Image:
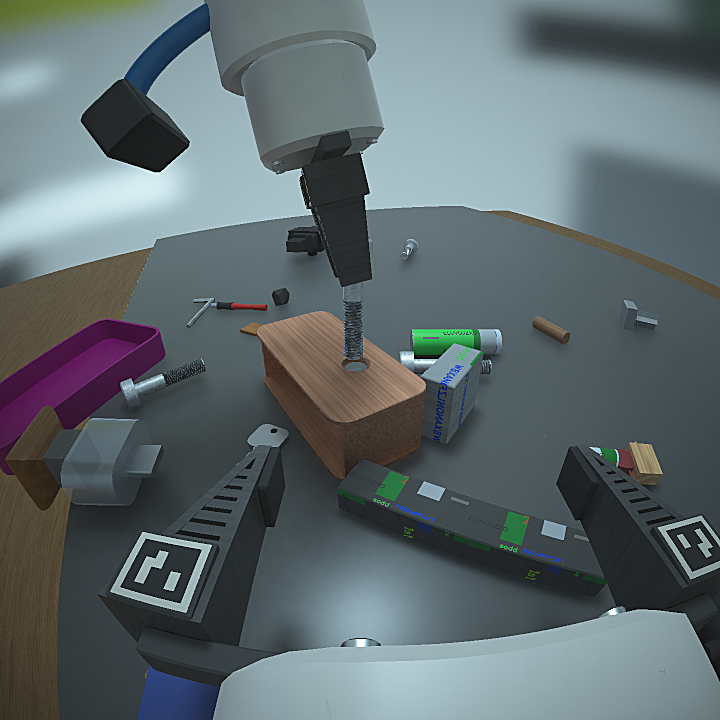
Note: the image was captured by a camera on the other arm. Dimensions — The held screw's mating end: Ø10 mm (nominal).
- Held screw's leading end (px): x=353, y=356
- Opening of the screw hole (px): x=356, y=363
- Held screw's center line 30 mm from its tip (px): x=353, y=299
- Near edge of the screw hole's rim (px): x=356, y=369
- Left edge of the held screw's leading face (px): x=344, y=356
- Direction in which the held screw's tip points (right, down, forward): [0.00, 0.93, 0.36]
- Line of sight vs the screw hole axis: 59°
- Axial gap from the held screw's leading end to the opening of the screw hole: 1.6 mm
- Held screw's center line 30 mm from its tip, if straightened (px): x=352, y=302
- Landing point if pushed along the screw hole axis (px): x=353, y=359
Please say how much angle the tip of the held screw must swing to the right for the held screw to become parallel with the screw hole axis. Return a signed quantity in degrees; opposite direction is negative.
1
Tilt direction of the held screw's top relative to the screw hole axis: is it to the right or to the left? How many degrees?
Right, 1°
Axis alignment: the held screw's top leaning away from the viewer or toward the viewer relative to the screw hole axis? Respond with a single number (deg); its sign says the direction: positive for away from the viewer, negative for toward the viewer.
9
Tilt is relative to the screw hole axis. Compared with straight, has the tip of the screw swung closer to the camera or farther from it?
closer
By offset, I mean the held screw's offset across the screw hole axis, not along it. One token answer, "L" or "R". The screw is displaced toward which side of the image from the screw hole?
L
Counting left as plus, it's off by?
1.1 mm
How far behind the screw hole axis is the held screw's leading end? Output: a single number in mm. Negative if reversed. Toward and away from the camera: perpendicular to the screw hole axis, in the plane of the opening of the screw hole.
4.4
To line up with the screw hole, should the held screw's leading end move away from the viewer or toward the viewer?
Toward
